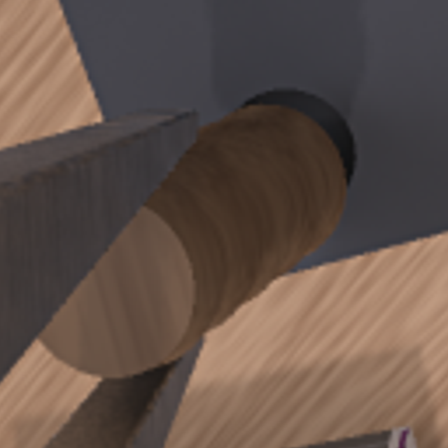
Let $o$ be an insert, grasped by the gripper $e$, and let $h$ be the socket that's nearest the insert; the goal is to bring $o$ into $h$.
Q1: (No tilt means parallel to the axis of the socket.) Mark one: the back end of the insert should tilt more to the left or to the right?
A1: right

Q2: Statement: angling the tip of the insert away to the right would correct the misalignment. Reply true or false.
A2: false

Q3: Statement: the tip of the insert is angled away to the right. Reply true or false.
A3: true

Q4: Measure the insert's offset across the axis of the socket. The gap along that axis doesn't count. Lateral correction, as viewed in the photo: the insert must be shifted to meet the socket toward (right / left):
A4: Left

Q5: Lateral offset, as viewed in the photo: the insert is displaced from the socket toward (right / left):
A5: Right

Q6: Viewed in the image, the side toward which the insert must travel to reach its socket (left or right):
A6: Left

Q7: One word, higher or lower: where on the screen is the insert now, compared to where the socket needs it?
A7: lower

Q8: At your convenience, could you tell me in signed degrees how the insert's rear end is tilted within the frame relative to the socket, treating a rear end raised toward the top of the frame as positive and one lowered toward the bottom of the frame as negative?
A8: +8°

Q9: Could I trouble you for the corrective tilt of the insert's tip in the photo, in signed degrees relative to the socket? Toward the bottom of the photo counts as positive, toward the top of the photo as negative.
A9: -8°

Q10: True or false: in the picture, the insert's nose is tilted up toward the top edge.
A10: False
